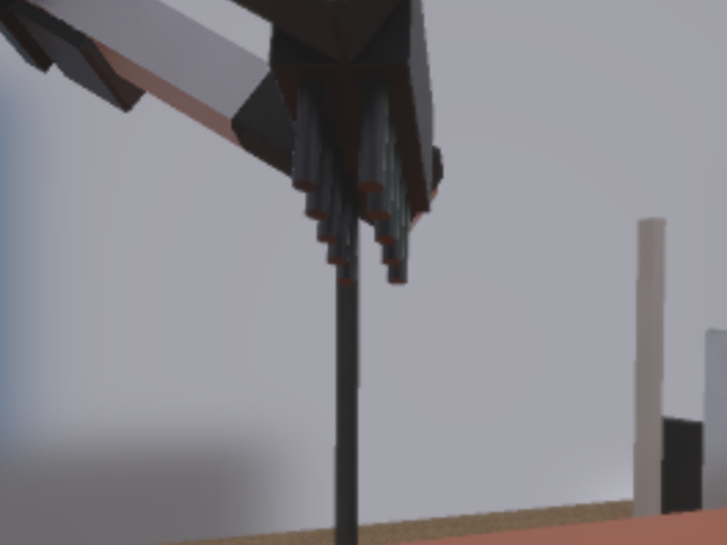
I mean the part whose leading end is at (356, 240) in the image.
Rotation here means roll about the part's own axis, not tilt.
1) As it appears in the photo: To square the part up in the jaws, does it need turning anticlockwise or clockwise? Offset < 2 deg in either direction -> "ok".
ok

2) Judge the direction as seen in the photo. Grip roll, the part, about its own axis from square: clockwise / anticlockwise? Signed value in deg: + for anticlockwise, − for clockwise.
-1
